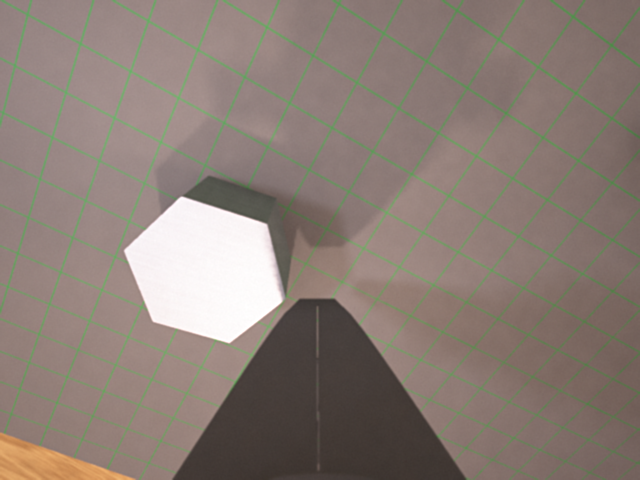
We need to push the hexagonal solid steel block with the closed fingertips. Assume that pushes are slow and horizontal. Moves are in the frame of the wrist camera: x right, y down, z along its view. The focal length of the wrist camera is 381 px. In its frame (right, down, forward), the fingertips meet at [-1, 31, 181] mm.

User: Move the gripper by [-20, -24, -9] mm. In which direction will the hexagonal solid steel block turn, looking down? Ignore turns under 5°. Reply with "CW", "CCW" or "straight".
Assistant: CCW
